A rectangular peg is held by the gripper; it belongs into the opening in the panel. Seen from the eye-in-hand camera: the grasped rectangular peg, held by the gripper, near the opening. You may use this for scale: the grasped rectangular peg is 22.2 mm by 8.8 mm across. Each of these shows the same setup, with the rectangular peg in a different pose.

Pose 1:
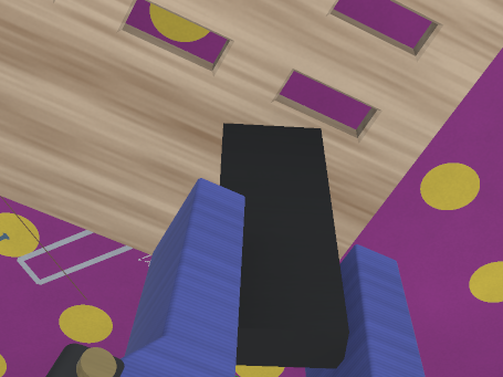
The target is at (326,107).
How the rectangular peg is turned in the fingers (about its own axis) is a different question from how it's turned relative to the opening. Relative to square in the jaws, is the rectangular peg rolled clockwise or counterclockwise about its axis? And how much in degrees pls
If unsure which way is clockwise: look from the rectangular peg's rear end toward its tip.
Counterclockwise, 23°
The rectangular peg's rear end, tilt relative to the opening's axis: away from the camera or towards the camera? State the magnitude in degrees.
Away, 1°
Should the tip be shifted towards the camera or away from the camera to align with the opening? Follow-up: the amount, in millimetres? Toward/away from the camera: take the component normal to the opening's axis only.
Towards, 4.3 mm
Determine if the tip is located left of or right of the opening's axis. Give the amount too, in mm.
Left, 13.2 mm
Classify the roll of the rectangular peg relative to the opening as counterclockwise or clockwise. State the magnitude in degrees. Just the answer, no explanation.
Counterclockwise, 23°
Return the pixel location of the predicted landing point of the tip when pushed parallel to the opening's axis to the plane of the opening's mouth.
(270,125)
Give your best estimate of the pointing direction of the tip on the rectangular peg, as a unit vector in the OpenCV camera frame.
[-0.03, -0.48, 0.88]

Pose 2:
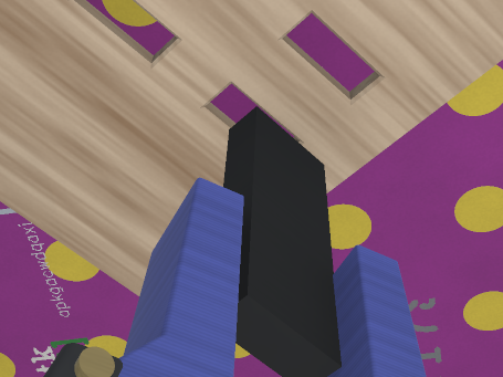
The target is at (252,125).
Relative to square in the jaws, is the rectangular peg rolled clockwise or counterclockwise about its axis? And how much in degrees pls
Clockwise, 17°
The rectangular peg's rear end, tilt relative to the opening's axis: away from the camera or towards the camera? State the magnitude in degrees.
Towards, 2°
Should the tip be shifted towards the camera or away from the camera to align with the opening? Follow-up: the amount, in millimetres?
Towards, 1.9 mm
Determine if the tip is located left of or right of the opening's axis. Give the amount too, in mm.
Right, 5.9 mm
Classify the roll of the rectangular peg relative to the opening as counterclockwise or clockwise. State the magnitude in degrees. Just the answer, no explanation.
Clockwise, 1°
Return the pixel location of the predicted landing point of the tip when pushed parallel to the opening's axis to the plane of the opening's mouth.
(277,133)
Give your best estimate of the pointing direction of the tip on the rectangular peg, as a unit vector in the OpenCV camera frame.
[0.00, -0.45, 0.89]

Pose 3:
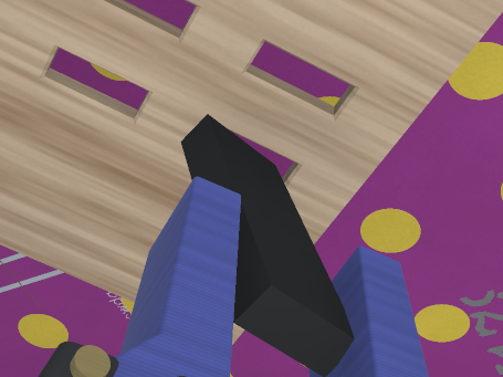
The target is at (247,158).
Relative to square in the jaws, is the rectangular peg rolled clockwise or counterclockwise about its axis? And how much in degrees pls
Clockwise, 17°
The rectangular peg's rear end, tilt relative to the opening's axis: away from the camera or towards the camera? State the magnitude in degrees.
Towards, 11°
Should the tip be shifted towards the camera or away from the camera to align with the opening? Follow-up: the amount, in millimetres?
Away, 3.0 mm
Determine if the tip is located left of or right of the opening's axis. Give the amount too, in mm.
Left, 4.3 mm
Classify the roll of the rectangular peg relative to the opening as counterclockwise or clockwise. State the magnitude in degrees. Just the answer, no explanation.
Clockwise, 18°
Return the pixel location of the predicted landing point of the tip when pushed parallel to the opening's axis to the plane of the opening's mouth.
(231,144)
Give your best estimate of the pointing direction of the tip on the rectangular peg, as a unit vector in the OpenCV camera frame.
[-0.25, -0.39, 0.89]

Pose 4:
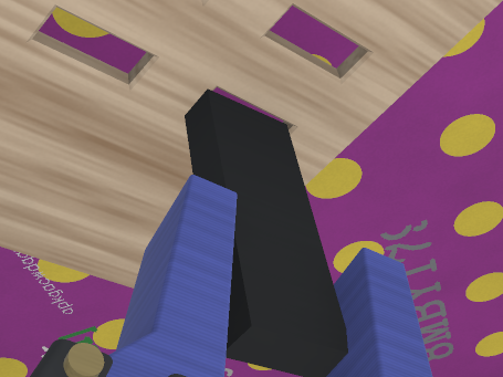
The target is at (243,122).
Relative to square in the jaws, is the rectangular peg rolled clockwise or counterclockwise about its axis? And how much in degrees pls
Clockwise, 9°
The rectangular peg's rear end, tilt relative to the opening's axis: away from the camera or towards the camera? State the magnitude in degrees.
0°
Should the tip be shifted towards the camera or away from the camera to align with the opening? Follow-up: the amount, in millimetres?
Away, 1.3 mm
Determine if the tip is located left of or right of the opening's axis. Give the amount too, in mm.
Left, 1.5 mm
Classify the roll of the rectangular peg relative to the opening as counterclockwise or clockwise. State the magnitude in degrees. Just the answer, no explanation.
Counterclockwise, 2°
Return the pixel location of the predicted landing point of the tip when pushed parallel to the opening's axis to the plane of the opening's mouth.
(236,119)
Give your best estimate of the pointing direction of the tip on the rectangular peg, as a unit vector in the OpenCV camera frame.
[-0.19, -0.61, 0.77]

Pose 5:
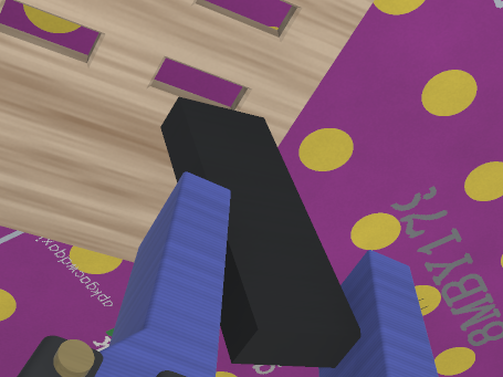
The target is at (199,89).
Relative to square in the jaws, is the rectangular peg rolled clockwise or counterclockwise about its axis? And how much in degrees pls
Clockwise, 2°
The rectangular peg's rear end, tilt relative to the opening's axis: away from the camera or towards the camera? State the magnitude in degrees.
Away, 6°
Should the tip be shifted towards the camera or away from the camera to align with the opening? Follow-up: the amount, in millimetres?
Away, 5.1 mm
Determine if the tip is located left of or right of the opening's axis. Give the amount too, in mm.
Right, 2.6 mm
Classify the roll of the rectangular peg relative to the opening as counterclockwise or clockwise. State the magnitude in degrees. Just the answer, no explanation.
Clockwise, 2°
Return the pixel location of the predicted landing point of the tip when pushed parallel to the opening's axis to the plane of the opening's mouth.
(208,71)
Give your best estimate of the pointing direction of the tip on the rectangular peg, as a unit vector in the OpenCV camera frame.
[-0.31, -0.59, 0.75]

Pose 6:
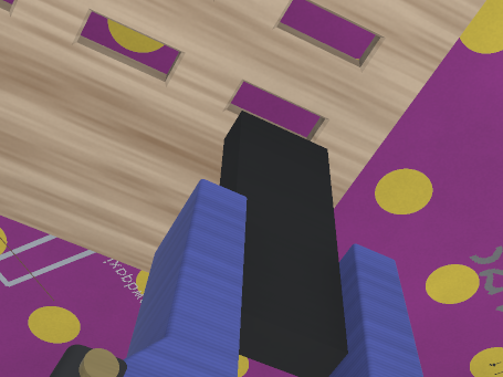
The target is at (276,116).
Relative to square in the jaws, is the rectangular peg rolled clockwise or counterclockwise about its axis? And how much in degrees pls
0°
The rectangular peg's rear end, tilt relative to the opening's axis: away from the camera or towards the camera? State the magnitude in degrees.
0°
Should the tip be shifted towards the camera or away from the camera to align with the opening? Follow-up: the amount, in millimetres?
0.0 mm
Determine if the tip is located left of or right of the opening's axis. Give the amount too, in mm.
0.0 mm
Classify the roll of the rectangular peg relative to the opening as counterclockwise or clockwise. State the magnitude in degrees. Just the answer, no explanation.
0°
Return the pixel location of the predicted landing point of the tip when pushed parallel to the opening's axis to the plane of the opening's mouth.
(276,116)
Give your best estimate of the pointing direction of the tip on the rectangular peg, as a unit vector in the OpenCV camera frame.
[0.00, -0.47, 0.88]

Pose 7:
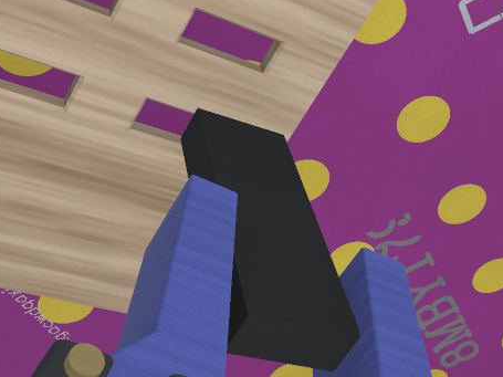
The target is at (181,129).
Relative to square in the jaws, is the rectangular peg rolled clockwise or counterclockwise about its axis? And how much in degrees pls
0°
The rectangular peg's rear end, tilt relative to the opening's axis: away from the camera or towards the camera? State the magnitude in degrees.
0°
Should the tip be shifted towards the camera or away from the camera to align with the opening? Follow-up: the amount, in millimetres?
Away, 3.2 mm
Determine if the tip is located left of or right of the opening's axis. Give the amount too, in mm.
Right, 11.1 mm
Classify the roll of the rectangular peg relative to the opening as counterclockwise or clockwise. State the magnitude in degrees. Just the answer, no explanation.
Counterclockwise, 1°
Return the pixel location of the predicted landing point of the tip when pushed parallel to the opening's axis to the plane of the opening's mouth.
(224,106)
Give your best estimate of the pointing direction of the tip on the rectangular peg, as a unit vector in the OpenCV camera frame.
[-0.22, -0.50, 0.84]

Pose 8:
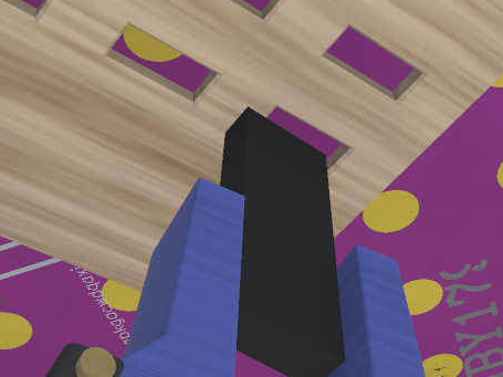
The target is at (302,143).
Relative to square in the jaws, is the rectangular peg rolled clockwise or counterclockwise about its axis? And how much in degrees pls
Clockwise, 8°
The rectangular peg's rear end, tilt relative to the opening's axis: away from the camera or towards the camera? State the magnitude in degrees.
Towards, 5°
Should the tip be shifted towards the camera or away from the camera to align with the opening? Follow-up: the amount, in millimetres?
Away, 2.9 mm
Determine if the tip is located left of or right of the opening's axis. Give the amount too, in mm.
Left, 6.0 mm
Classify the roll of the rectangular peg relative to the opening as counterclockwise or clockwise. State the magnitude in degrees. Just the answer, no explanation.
Counterclockwise, 1°
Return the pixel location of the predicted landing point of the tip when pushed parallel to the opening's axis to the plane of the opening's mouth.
(274,138)
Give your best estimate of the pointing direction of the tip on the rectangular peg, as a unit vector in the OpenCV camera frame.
[0.00, -0.47, 0.88]
